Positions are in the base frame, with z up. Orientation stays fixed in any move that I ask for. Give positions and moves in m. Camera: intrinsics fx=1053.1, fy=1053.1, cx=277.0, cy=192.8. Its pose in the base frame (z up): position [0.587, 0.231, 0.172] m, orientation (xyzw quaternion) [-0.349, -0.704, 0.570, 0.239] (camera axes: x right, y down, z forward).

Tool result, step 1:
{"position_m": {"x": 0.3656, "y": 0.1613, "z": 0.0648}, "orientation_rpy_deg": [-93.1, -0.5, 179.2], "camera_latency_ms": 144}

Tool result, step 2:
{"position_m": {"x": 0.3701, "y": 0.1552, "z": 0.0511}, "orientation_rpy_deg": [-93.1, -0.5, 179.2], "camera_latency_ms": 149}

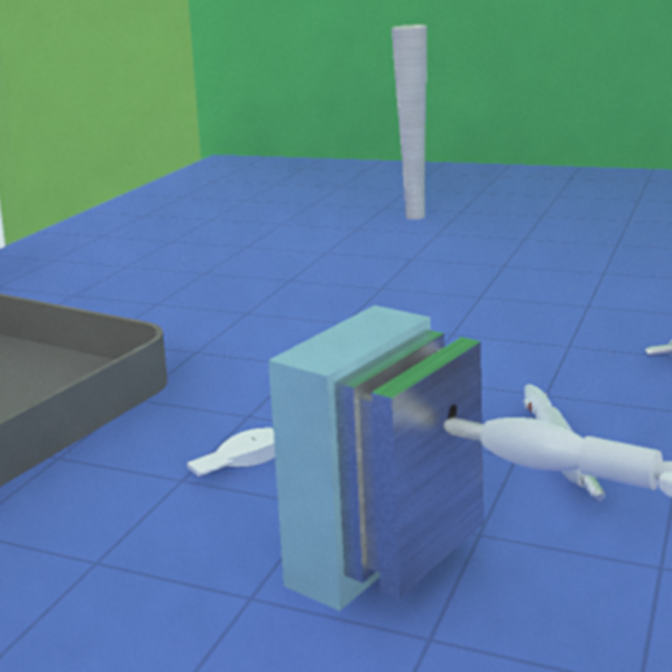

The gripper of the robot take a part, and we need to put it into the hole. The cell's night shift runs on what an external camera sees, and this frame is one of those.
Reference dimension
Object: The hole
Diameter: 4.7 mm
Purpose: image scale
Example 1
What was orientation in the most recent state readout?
[-93.1, -0.5, 179.2]

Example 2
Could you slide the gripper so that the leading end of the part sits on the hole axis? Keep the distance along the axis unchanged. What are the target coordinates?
{"x": 0.3642, "y": 0.1552, "z": 0.0515}
